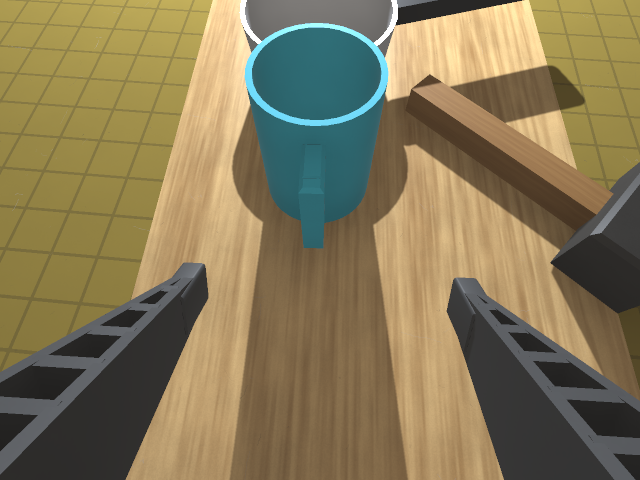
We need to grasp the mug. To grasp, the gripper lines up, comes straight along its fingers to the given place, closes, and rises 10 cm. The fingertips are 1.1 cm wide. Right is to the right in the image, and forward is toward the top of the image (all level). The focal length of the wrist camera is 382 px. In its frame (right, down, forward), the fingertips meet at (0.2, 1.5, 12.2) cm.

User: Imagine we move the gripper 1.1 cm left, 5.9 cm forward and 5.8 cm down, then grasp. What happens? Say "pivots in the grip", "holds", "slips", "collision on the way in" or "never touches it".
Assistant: holds
